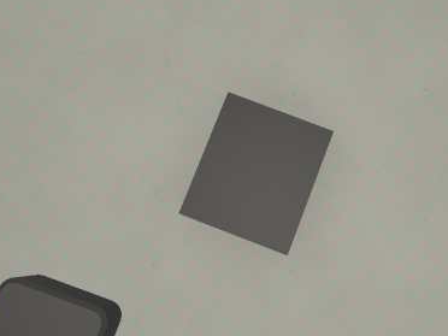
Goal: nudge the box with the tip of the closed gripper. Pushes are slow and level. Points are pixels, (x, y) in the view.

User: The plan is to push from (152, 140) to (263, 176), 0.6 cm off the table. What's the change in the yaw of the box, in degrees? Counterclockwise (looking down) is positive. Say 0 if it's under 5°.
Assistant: 0
